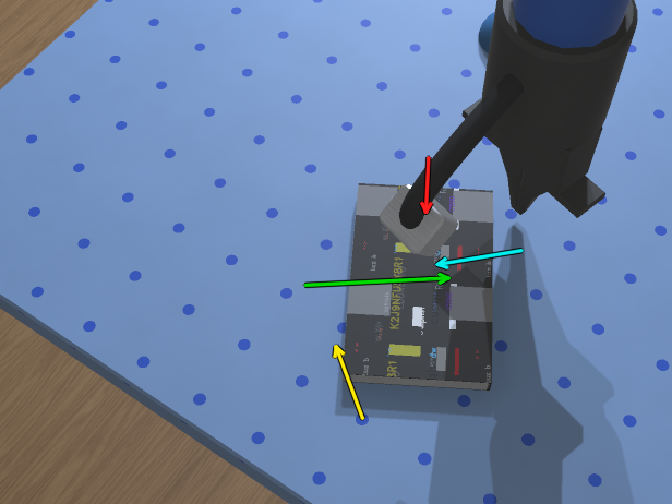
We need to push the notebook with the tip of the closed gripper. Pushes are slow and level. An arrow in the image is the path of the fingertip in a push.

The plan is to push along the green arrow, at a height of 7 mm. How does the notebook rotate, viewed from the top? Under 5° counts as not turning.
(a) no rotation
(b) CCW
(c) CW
a
